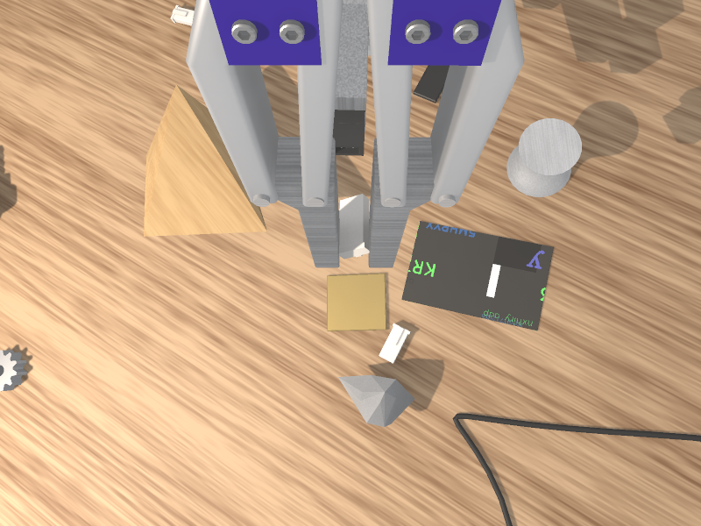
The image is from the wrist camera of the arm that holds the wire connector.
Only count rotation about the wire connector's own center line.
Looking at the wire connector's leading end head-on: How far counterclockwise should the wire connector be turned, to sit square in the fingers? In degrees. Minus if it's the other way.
31
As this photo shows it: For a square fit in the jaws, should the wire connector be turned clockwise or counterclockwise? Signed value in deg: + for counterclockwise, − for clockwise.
-31
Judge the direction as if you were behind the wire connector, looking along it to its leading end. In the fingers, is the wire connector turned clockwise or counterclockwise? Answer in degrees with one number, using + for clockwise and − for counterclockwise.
-31
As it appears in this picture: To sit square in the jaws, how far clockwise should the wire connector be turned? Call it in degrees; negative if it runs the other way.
31
